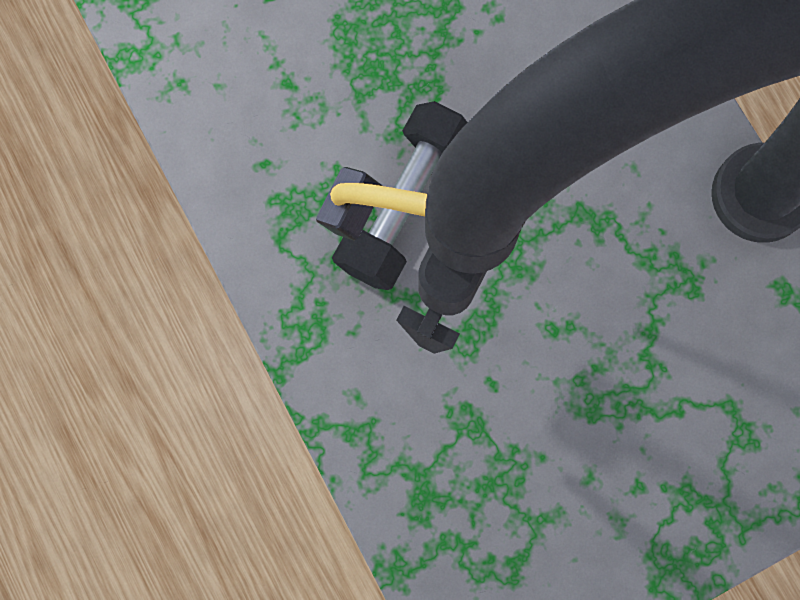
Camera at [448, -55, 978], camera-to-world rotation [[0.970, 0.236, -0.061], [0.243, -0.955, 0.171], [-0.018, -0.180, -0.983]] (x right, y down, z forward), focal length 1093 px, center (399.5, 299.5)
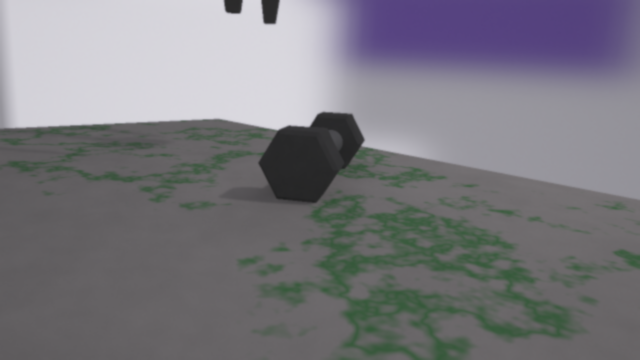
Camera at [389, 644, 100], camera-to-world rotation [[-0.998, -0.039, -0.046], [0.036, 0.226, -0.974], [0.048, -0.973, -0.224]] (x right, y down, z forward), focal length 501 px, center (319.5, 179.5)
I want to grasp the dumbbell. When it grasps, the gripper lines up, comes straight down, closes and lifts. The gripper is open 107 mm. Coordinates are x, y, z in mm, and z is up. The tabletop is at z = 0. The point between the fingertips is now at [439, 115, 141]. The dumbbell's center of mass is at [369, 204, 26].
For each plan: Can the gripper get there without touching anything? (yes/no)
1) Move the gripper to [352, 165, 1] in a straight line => no
